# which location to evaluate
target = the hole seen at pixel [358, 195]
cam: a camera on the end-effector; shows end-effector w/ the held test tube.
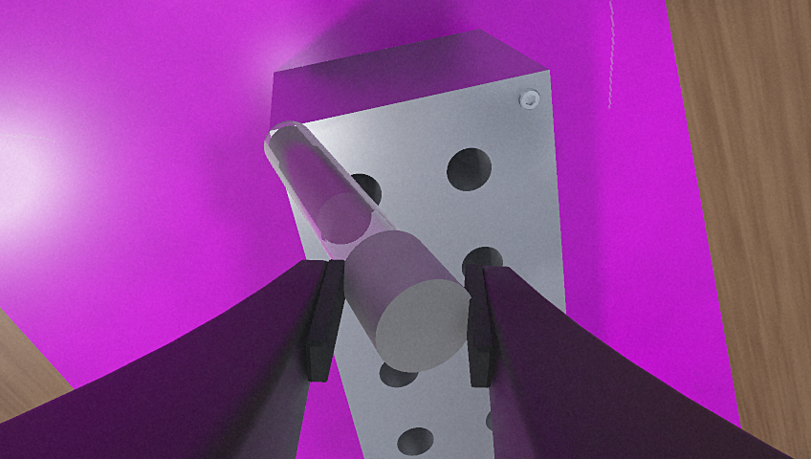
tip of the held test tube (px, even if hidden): (288,144)
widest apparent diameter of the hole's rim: 47 px
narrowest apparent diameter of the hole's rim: 43 px
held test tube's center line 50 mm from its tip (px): (370,252)
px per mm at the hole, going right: 4.3
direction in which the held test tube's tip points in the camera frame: [-0.39, -0.41, 0.82]
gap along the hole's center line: 10.6 mm
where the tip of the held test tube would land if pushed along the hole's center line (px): (288,128)
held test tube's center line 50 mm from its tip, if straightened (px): (289,263)

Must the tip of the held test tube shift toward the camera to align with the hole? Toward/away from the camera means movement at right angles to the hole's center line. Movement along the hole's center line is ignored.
no

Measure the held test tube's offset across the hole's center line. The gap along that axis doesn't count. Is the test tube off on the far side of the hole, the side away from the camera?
No

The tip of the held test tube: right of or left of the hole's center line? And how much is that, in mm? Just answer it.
left, 13.2 mm

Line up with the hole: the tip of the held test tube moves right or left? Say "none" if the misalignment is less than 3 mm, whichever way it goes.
right

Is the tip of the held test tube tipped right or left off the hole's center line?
left

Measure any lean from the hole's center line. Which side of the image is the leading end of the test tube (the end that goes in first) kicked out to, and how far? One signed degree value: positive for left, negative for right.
13°

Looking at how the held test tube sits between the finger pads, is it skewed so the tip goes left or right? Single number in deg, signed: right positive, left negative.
-24
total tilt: 13 deg
